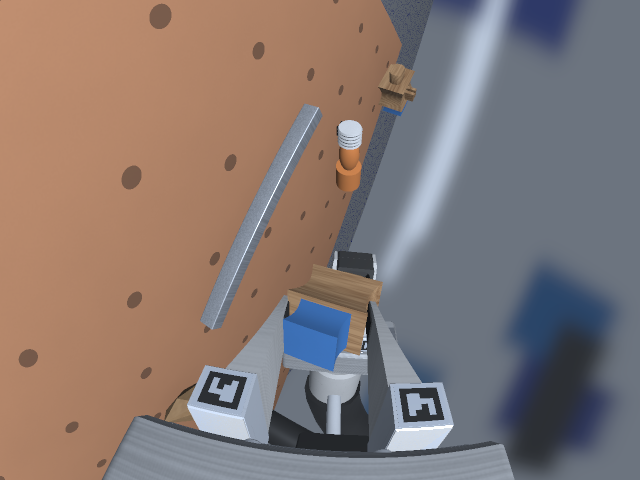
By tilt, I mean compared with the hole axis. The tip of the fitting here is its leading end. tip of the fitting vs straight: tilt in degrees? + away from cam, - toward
+3°
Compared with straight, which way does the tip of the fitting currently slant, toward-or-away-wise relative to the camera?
Away from the camera
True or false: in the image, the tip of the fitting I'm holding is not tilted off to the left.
True
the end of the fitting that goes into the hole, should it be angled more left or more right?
left
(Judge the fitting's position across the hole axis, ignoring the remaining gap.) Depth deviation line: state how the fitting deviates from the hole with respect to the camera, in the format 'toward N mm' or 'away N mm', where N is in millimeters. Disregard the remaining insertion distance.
toward 11.7 mm
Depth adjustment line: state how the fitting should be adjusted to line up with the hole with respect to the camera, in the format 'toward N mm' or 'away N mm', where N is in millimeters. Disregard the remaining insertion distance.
away 11.7 mm
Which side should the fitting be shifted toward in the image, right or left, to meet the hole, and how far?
Right, 1.9 mm
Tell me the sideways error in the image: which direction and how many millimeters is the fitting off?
Left, 1.9 mm
